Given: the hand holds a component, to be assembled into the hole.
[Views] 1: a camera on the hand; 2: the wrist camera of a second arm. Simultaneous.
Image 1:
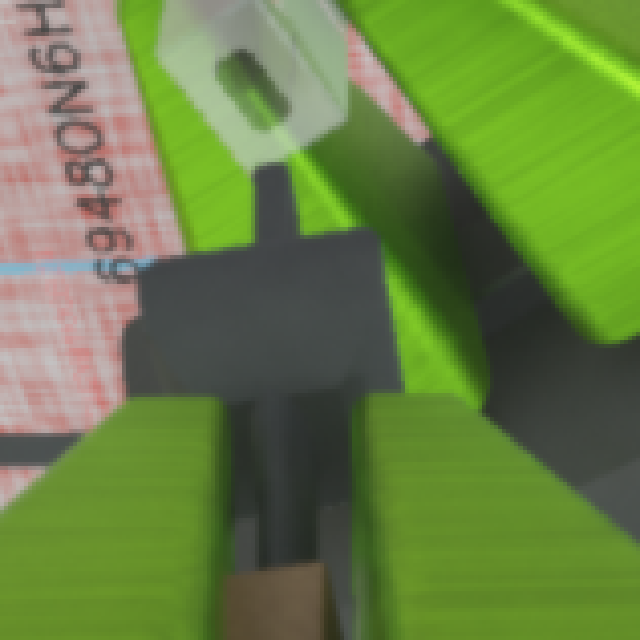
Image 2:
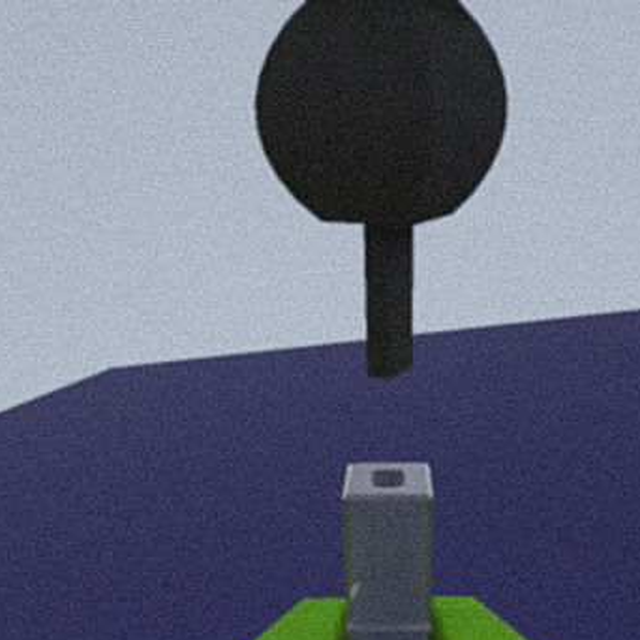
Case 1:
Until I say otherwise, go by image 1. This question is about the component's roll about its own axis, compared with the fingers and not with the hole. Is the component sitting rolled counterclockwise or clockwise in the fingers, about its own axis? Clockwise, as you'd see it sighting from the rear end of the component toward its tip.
counterclockwise

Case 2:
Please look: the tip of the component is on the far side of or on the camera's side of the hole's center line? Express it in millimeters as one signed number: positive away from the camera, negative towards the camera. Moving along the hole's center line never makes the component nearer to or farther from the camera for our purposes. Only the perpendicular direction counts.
2.2

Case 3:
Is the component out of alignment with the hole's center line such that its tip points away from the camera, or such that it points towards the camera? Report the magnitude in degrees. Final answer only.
4° towards

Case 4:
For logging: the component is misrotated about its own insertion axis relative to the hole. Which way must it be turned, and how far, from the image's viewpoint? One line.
counterclockwise 25 degrees

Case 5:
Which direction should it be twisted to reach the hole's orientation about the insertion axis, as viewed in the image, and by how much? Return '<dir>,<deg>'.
counterclockwise,25

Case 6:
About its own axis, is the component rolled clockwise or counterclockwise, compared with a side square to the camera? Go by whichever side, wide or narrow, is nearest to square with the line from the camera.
counterclockwise
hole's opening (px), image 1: (252, 91)
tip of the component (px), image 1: (276, 195)
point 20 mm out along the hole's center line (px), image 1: (239, 233)
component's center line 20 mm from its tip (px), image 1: (282, 381)
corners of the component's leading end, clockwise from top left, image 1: (250, 163), (287, 157), (301, 227), (265, 232)
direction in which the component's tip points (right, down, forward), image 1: [-0.04, -0.70, 0.71]
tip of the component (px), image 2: (390, 371)
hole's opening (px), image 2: (388, 477)
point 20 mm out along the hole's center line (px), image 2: (386, 257)
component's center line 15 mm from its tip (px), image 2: (388, 182)
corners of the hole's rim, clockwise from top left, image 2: (372, 469), (404, 469), (404, 487), (370, 487)
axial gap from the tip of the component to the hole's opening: 10.8 mm
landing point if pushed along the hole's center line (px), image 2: (391, 486)
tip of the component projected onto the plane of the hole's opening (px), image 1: (281, 122)
